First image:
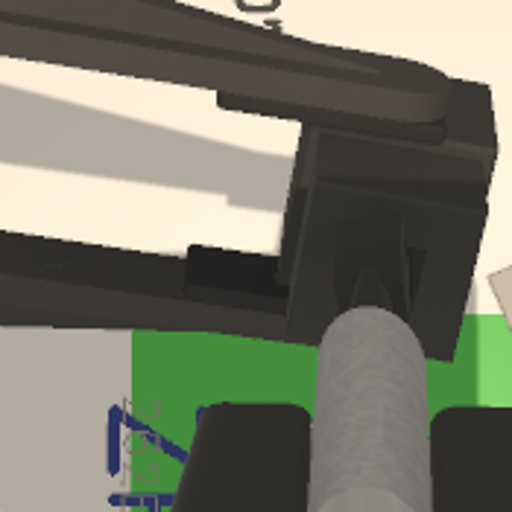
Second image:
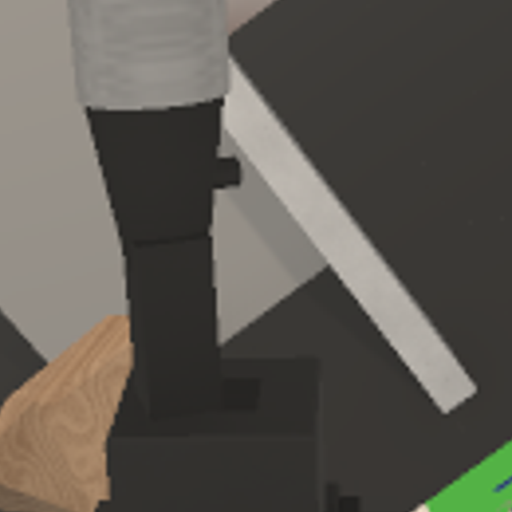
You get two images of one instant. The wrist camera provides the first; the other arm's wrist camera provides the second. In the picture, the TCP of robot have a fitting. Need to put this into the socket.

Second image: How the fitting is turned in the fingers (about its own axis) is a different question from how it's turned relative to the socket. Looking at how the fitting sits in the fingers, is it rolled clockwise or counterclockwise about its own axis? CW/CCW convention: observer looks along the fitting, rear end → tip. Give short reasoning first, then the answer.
Across its tip, its midline runs from [143, 408] to [214, 396]
Square in the fingers, that would run from [142, 405] to [215, 398]
So it's rolled about 9° counterclockwise
Final answer: Counterclockwise

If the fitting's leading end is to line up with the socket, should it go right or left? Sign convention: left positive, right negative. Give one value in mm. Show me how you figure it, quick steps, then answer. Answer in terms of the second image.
Tip at [179, 402], socket at [219, 395]
Gap along the axis ≈ 0.2 mm
Pushed straight in, it lands at [179, 404]
Its miss has a component of 40.1 px left
Scale that way ≈ 11.11 px/mm
Offset = 40.1 / 11.11 = 3.6 mm
Final answer: -3.6

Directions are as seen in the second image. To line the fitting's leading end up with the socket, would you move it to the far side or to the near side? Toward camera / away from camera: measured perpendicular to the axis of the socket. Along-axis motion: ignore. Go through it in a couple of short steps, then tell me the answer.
The second image: tip at [179, 402], socket at [219, 395]
The first image: tip at [373, 243], socket at [385, 275]
Let g be the gap along the axis, d the offset away from the second image's camera, and s the offset to the right in the second image
s ≈ -3.6 mm
In the second image it looks -0.4 mm out along the axis: 0.92 g + 0.4 d + 0.01 s = -0.4
In the first image it looks -1.2 mm across the axis (right is positive): 1.0 d - 0.07 s = -1.2
Solving: g = 0.2 mm, d = -1.5 mm
Final answer: Far side

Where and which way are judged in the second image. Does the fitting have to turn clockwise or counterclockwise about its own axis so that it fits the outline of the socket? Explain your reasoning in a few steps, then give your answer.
Across its tip, its midline runs from [143, 408] to [214, 396]
Matched to the socket, that would run from [142, 403] to [215, 401]
So it's rolled about 19° counterclockwise
Final answer: Clockwise
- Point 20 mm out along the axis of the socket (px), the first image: [385, 365]
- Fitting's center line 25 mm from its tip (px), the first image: [372, 354]
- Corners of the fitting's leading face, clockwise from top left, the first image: [337, 219], [400, 211], [409, 268], [347, 276]
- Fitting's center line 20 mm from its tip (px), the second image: [162, 188]
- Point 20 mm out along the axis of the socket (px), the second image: [207, 183]
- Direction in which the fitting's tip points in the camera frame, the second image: [0.03, 0.93, 0.38]
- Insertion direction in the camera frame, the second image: [0.01, 0.93, 0.37]
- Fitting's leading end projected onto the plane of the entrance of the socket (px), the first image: [373, 243]
